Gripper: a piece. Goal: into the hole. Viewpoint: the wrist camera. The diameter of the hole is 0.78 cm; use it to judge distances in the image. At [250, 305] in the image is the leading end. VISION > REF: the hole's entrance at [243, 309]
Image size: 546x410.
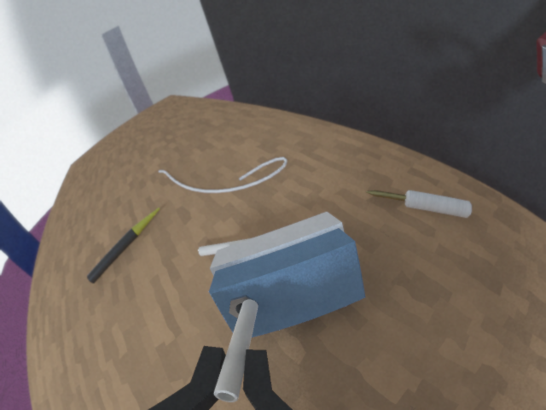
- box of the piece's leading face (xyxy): [242, 299, 258, 311]
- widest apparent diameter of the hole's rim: 16 px
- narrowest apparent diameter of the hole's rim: 12 px
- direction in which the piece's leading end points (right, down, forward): [0.06, -0.19, 0.98]
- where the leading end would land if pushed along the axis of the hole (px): [250, 303]
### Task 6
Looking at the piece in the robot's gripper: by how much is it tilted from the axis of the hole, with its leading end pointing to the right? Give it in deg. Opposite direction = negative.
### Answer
+8
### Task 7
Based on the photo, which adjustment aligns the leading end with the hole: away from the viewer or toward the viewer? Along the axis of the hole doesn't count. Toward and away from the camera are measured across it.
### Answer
away
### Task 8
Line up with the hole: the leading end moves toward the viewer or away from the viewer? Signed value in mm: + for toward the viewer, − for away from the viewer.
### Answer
-4
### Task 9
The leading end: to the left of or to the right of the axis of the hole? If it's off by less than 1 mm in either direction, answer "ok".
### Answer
right
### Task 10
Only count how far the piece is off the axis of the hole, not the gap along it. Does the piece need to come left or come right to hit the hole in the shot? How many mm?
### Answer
Left, 3 mm
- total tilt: 8 degrees
